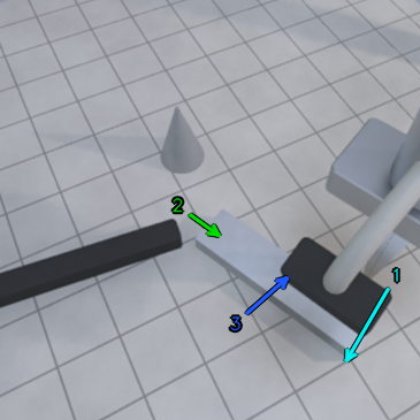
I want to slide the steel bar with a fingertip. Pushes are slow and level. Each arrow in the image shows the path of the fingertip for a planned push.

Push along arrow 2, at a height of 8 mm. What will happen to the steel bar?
It slides along with almost no turn.
